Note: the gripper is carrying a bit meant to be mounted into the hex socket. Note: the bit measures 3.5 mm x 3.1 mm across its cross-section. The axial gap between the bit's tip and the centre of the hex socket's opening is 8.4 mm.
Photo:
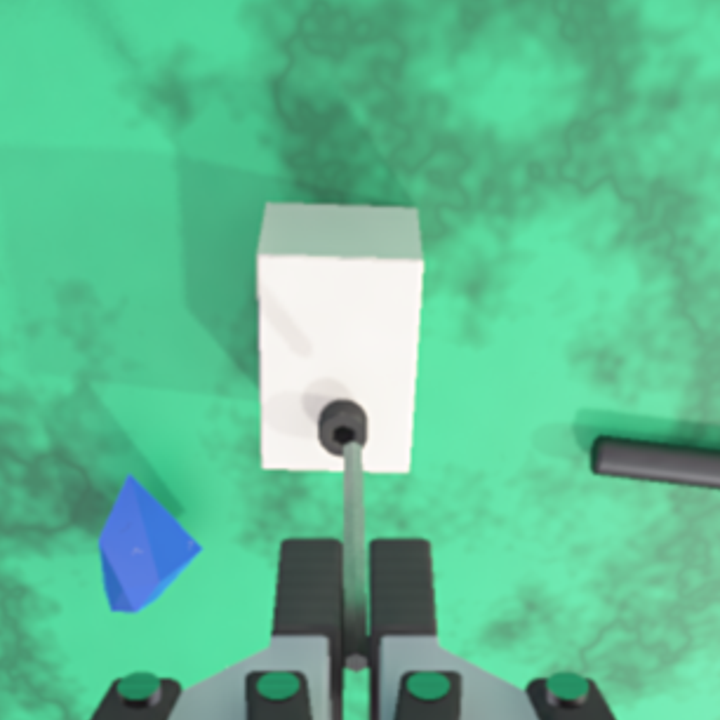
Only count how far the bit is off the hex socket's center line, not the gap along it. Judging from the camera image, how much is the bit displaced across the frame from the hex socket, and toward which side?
1.7 mm toward the right
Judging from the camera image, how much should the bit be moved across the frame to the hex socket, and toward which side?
1.7 mm toward the left
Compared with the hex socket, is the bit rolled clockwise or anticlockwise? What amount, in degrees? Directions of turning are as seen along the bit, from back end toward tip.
Unclear from this view: somewhere between 16° clockwise and 15° anticlockwise. I'd look again from closer, or from another side.
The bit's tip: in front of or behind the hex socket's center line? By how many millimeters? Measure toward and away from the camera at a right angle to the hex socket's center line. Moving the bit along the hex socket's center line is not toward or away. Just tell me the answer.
in front, 2.1 mm
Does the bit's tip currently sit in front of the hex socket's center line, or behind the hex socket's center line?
in front
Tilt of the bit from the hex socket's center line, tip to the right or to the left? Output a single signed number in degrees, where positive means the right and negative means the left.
-1
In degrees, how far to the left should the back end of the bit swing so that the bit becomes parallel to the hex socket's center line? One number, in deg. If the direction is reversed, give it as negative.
1
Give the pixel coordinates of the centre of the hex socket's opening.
(342, 436)
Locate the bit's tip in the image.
(353, 450)
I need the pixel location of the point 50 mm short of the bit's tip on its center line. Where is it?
(355, 644)
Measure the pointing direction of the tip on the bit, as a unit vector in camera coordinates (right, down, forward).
[-0.02, -0.63, 0.78]
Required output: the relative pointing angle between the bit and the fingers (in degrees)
1°
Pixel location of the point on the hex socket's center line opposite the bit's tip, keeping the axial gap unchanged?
(342, 461)
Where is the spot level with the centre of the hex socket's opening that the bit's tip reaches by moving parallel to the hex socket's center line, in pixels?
(353, 425)
